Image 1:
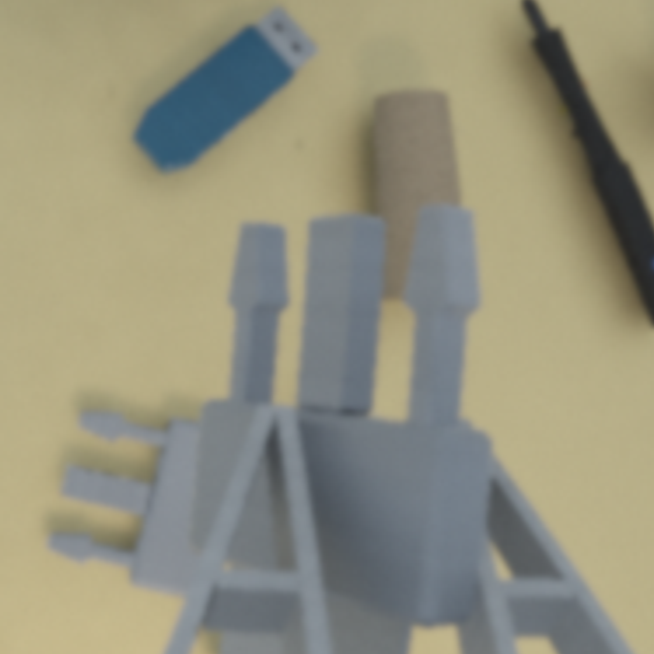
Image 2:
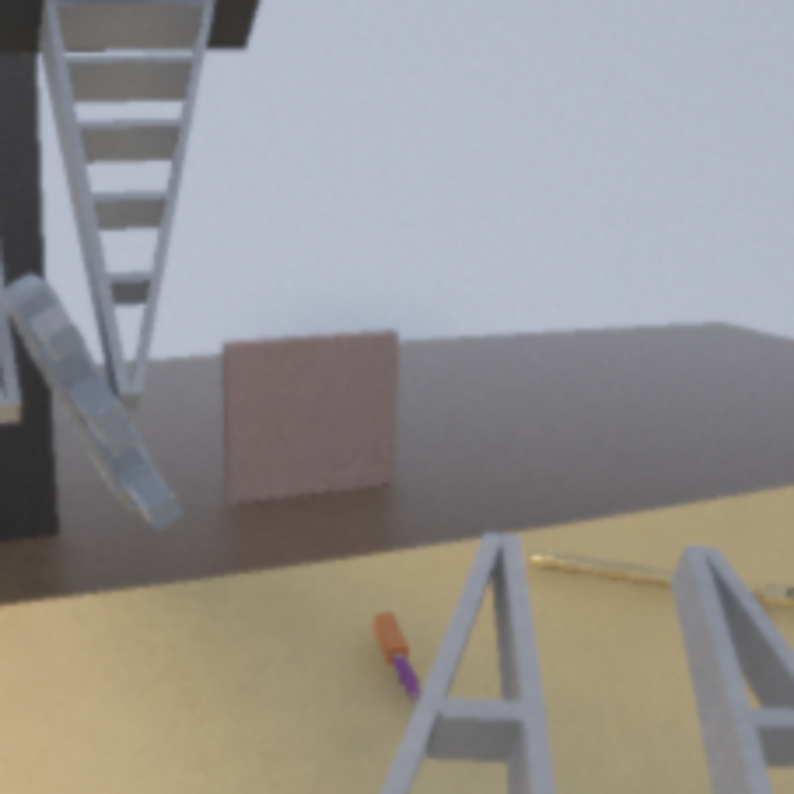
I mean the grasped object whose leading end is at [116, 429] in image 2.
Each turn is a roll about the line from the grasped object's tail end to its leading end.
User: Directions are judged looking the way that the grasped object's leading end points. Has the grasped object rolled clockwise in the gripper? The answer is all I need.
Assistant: Yes
